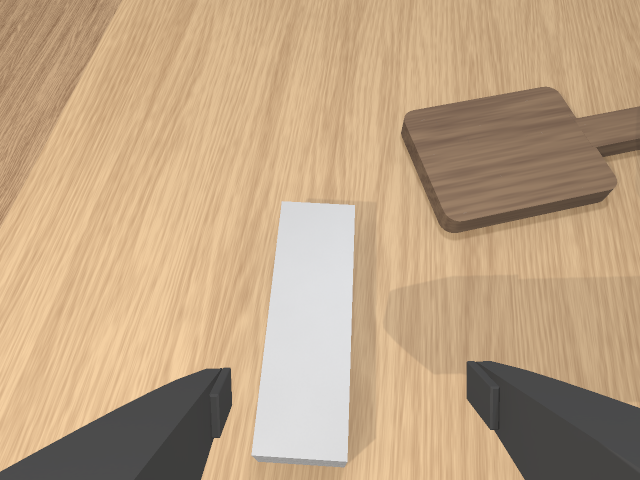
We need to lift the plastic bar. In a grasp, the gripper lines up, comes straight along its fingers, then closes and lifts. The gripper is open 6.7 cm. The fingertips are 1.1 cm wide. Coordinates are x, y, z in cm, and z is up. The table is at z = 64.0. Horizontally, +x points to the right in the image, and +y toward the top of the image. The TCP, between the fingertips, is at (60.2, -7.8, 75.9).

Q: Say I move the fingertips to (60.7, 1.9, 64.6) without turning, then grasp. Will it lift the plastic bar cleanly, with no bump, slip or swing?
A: No.

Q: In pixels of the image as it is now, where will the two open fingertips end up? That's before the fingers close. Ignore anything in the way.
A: (283, 262) and (398, 259)

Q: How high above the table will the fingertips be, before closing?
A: 0.6 cm
